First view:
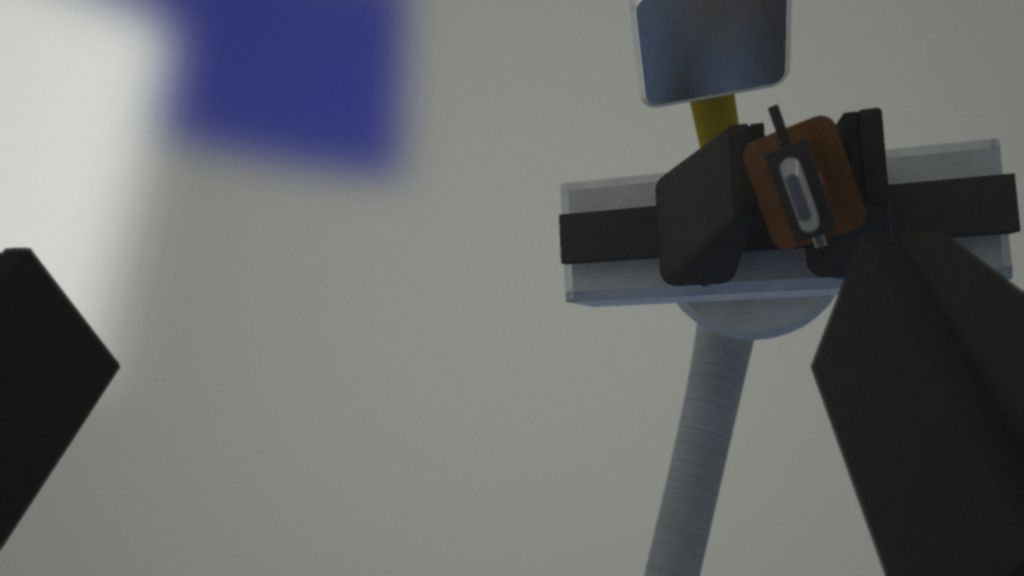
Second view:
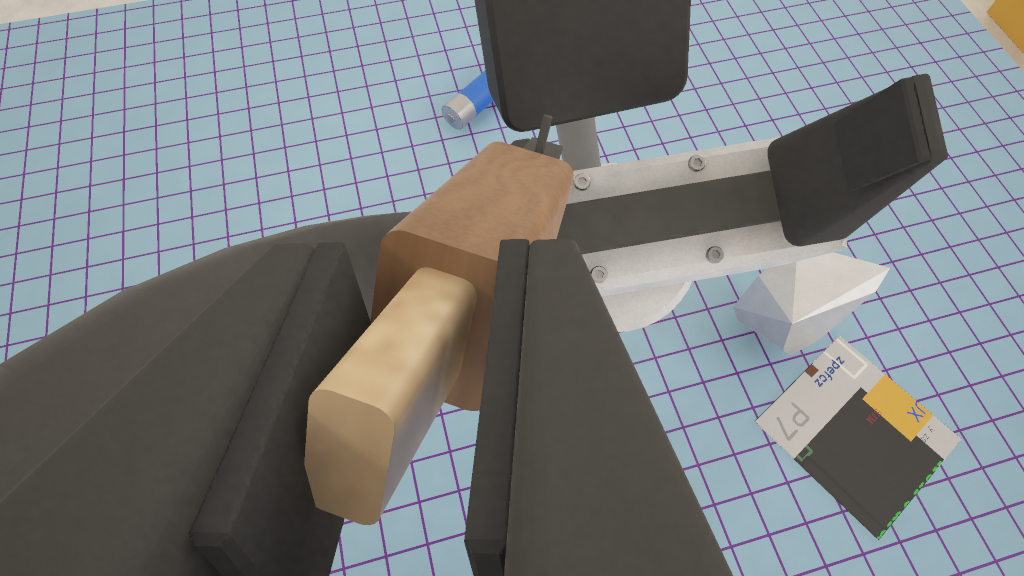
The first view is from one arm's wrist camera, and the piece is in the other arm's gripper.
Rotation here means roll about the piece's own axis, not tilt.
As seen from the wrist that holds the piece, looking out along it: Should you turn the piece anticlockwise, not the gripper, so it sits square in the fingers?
yes
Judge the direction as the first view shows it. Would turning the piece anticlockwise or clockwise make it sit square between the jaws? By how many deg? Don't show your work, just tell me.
clockwise, 16°
